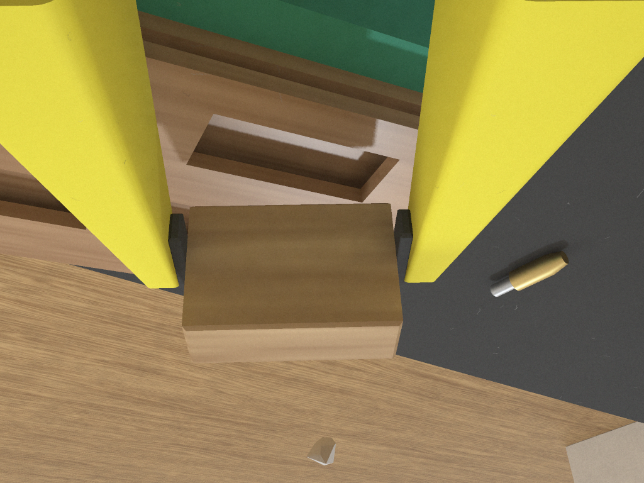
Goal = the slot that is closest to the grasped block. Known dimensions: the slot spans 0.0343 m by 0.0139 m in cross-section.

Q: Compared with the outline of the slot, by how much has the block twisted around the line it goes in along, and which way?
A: Anticlockwise, 25°.
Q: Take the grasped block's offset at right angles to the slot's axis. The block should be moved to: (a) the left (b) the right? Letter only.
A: b
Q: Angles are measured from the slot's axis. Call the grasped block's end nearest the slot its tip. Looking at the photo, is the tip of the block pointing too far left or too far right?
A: It's pointing too far right.
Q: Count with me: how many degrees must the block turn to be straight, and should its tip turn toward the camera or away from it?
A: 2 degrees, toward the camera.
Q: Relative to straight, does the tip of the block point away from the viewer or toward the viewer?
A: away
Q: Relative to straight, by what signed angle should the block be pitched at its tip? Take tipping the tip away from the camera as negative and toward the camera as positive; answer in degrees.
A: +2°
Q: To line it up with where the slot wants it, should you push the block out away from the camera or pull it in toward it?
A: Pull in
